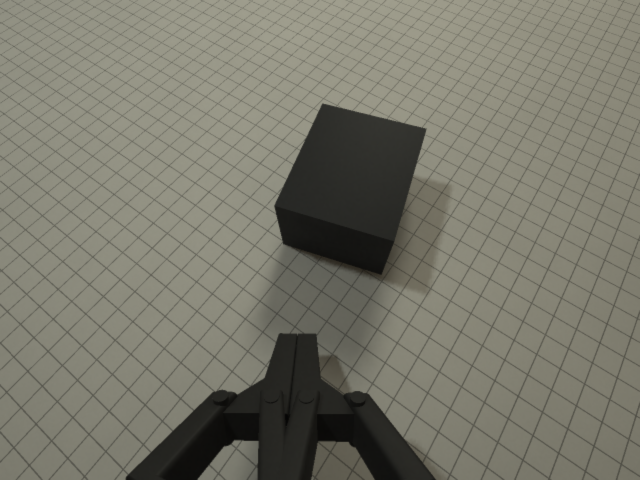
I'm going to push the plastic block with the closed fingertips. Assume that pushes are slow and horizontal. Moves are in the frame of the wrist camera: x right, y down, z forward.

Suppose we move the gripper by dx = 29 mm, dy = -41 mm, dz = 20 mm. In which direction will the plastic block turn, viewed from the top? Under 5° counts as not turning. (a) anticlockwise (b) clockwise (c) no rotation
a

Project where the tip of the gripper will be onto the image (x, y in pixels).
(367, 238)

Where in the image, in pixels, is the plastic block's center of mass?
(351, 188)
